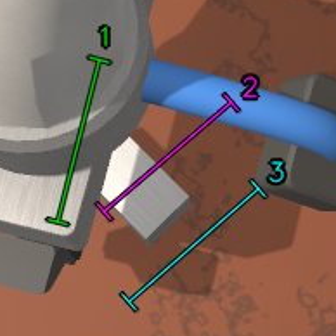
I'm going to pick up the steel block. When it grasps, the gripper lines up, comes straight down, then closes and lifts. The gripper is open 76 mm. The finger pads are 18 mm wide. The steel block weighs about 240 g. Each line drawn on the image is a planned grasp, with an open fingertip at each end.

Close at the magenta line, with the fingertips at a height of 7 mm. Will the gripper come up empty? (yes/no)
no
